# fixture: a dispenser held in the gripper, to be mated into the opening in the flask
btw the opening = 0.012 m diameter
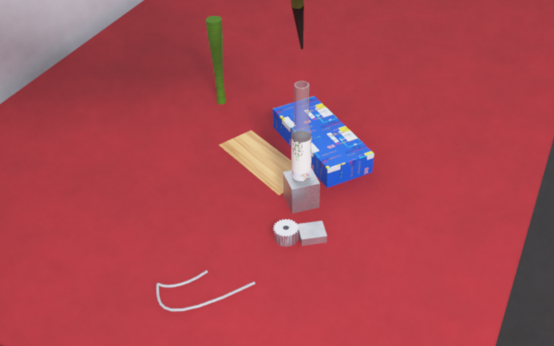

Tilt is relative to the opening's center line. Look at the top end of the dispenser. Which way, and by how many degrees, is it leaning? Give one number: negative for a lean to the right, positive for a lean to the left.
+4.8°
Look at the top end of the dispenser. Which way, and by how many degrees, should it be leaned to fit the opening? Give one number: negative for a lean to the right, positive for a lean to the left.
-4.8°
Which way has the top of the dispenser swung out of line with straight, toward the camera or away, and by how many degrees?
Toward the camera, 8.6°
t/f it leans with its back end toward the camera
true
